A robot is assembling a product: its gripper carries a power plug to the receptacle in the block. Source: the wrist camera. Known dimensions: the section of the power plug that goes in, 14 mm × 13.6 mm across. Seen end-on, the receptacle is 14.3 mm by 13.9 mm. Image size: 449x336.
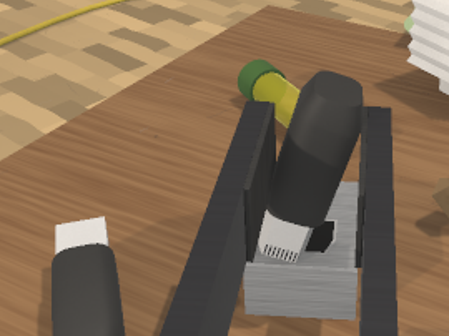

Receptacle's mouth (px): [309, 235]
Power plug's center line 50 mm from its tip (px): [336, 94]
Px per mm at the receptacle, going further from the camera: 2.2
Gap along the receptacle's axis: 2 mm
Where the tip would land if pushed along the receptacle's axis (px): [281, 247]
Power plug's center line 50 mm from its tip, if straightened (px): [278, 80]
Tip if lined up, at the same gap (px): [309, 229]
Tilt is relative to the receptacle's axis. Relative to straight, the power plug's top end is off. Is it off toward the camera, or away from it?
toward
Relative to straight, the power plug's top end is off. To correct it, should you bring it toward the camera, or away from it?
away
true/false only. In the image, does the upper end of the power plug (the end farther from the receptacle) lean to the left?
false
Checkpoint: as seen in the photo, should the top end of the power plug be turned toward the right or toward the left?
left
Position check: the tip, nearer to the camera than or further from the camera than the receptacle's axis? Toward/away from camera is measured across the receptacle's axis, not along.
Nearer
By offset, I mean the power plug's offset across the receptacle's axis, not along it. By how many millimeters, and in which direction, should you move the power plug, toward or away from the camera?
5 mm away from the camera
